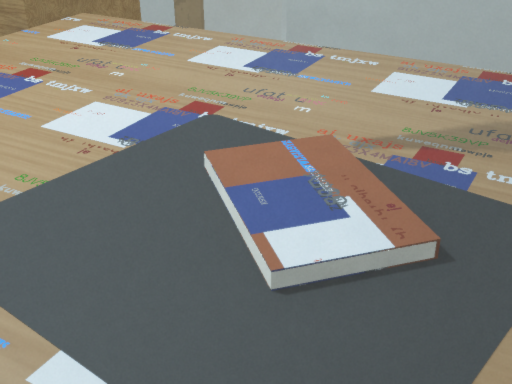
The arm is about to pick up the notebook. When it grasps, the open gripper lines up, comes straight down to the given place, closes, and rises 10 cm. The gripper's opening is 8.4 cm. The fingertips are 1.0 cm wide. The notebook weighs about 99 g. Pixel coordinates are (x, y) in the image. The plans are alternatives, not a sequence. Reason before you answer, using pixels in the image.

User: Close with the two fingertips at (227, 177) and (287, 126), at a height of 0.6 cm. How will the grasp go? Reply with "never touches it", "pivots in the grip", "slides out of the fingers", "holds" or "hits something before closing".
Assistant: Way in: a finger hits the notebook at (220, 168).
Answer: hits something before closing

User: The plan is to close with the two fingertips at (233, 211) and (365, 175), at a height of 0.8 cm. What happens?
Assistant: Way in: a finger hits the notebook at (370, 173).
Answer: A finger hits the notebook on the way in.
